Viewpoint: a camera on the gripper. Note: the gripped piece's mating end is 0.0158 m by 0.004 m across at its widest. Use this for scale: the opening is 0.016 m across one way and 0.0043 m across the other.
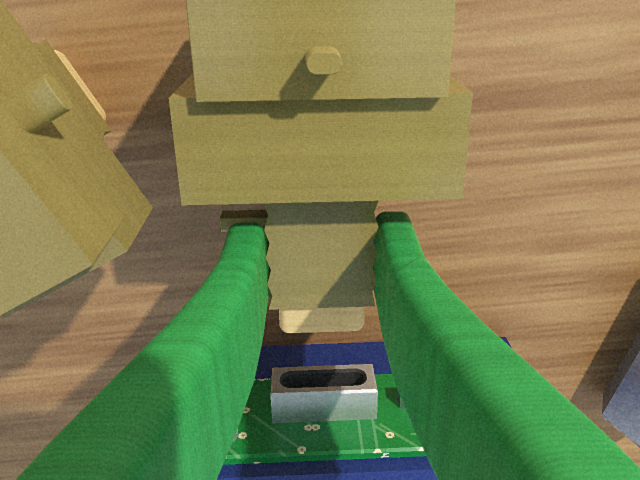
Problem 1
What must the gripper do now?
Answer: It's lined up and straight, so guide it straight in.
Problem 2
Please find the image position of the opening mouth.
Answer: (323, 378)
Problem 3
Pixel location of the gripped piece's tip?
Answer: (321, 326)
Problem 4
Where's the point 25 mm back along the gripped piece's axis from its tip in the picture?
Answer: (320, 201)
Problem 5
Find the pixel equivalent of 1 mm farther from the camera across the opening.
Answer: 3.3
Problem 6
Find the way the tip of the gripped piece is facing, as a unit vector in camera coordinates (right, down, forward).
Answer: [0.01, 0.90, 0.43]
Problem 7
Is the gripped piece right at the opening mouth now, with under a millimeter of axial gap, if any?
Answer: no
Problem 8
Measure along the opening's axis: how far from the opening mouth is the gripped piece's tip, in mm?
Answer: 12.0 mm
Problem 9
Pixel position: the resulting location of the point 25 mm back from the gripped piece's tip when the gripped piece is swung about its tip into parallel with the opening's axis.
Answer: (319, 201)
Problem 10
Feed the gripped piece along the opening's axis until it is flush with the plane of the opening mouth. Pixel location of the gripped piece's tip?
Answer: (323, 378)
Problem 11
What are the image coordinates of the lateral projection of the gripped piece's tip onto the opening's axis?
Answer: (322, 326)
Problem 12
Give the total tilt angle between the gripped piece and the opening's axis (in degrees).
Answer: 0
